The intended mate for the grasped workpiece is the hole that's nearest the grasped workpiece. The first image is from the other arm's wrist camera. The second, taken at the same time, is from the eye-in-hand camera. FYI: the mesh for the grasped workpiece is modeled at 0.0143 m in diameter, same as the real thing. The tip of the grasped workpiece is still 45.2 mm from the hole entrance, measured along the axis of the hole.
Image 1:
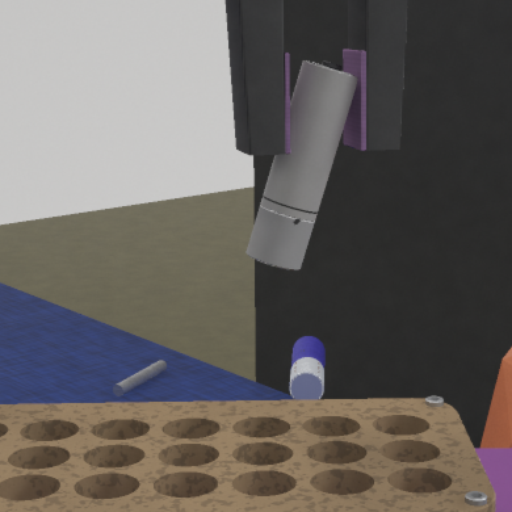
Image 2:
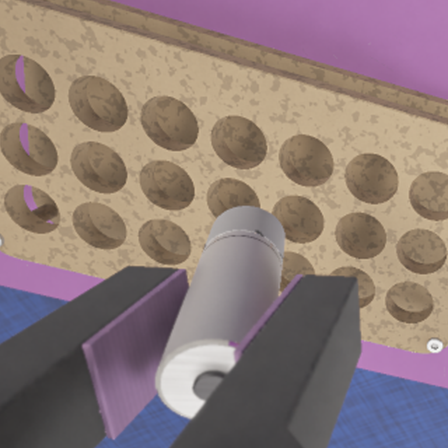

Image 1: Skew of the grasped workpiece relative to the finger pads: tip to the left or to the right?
left

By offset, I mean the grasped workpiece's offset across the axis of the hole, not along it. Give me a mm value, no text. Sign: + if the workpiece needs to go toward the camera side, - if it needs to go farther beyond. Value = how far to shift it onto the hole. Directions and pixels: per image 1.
-2

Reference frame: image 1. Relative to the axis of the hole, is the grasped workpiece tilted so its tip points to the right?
no

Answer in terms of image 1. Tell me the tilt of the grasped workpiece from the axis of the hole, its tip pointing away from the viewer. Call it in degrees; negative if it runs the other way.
-4

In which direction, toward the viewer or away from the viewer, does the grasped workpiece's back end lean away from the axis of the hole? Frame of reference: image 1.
away

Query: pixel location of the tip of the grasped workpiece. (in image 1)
(272, 261)

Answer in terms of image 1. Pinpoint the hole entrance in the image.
(261, 427)

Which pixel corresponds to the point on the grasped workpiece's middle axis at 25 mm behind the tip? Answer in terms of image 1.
(301, 166)

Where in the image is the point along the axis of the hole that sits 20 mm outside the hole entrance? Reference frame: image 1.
(260, 354)

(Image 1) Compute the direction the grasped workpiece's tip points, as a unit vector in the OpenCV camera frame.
[-0.29, 0.94, 0.20]

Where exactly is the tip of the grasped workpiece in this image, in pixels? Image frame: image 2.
(249, 236)

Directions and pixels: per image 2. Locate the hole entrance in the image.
(306, 161)

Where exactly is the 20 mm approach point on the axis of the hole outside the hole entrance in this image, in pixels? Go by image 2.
(279, 184)

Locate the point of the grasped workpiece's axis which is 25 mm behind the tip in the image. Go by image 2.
(234, 295)

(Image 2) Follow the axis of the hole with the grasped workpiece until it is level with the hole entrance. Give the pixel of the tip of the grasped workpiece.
(316, 171)

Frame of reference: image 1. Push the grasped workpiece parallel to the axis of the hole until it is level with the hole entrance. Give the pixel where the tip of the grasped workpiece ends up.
(273, 429)
